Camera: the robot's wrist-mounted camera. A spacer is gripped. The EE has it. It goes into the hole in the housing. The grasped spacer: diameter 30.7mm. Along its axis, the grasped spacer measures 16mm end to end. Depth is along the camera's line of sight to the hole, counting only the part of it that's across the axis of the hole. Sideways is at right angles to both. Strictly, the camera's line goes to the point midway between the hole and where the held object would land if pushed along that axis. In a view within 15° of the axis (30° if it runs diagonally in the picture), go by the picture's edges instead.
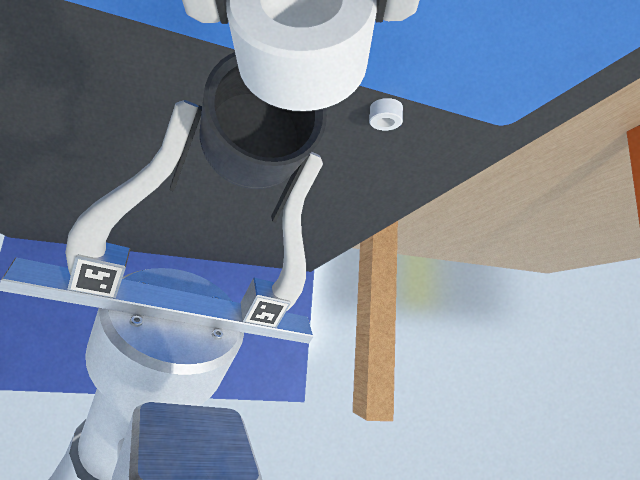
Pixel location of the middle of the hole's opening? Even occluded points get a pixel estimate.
[268, 105]
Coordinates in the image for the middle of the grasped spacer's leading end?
[302, 59]
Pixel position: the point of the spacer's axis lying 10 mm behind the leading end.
[302, 22]
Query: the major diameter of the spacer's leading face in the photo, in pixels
128
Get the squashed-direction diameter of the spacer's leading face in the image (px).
97
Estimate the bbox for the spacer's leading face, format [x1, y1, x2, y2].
[238, 13, 366, 110]
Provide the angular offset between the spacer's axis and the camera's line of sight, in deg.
46
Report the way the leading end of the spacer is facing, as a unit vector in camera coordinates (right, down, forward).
[-0.01, 0.38, 0.93]
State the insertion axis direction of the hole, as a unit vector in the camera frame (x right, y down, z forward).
[-0.32, 0.16, 0.94]
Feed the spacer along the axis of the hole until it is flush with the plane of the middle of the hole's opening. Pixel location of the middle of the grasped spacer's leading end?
[275, 113]
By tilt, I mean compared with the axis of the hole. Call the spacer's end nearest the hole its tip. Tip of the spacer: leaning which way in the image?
Right
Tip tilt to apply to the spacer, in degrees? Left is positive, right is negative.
+21°
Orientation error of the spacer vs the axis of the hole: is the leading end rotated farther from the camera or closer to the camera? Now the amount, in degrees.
6° closer
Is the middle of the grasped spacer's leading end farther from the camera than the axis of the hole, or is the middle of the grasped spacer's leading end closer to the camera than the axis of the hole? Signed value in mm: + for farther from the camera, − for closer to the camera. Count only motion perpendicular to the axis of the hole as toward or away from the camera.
-1.0
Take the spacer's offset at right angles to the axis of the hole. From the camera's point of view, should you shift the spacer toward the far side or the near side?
The far side
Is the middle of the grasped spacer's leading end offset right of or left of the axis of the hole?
right
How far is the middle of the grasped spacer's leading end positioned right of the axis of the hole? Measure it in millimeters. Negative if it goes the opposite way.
2.9
